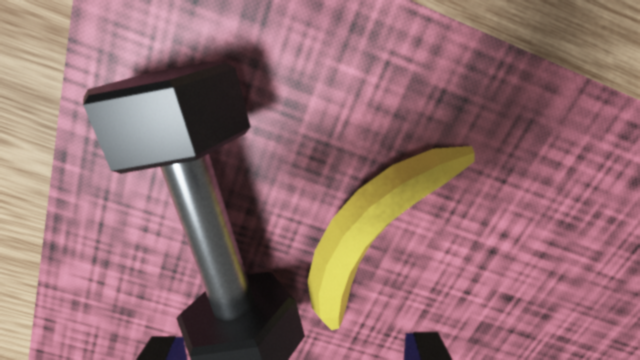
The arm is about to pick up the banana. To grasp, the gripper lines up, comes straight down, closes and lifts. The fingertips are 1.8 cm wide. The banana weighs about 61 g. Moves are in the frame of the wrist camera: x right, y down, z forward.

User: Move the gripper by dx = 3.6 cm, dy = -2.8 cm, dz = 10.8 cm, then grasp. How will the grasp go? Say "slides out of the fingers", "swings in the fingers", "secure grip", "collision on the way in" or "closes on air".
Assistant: secure grip
